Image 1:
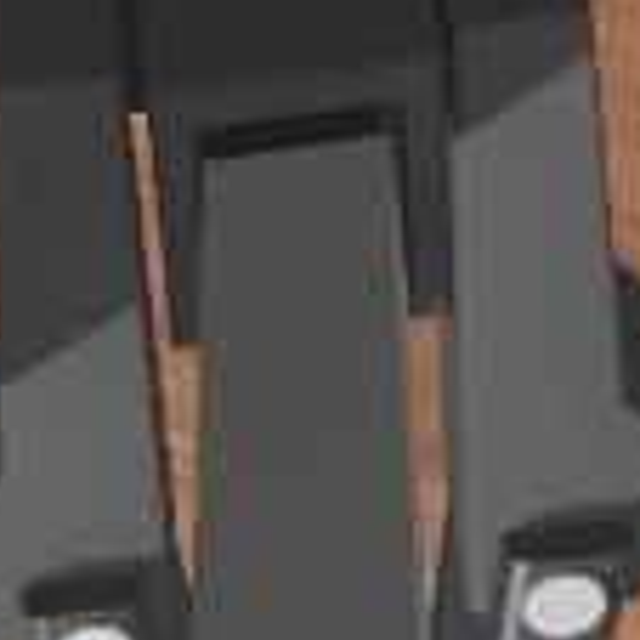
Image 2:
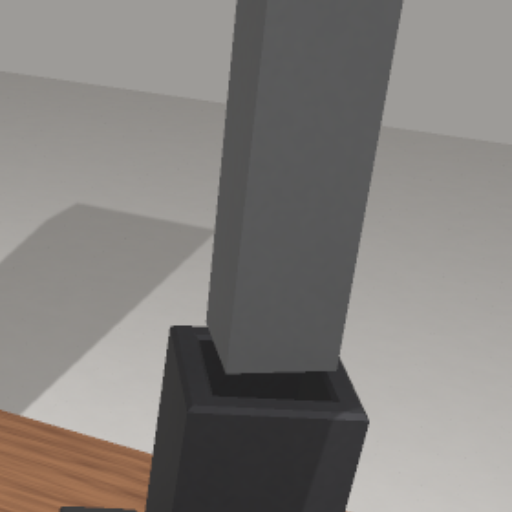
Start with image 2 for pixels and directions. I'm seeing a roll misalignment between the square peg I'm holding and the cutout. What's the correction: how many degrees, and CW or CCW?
3.3° CW
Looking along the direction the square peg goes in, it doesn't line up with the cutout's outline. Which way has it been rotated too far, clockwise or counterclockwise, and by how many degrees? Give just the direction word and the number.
counterclockwise 3.3
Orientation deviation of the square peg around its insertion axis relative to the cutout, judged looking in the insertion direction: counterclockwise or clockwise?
counterclockwise
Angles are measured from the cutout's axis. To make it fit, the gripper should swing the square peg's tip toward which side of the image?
Left
